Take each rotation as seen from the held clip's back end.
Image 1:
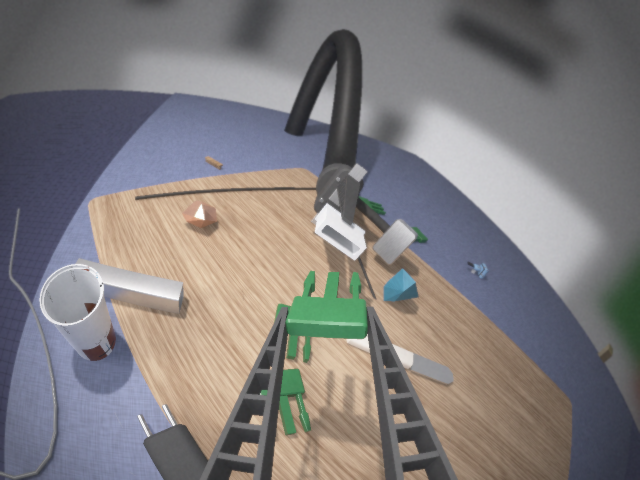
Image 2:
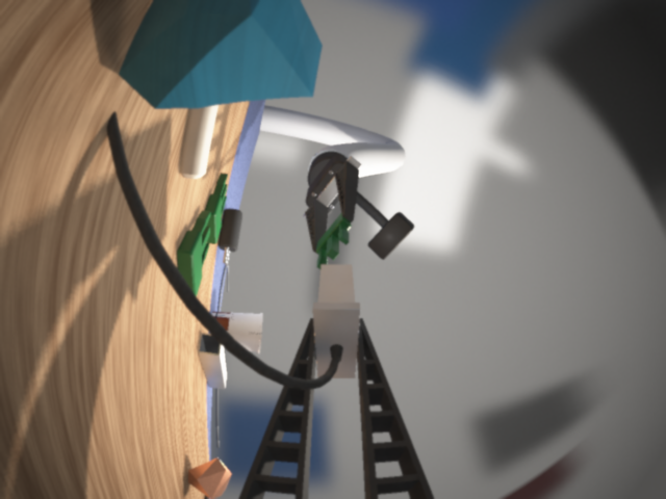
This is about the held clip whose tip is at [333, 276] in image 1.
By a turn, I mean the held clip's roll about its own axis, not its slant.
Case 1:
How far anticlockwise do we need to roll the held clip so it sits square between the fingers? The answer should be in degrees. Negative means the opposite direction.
0
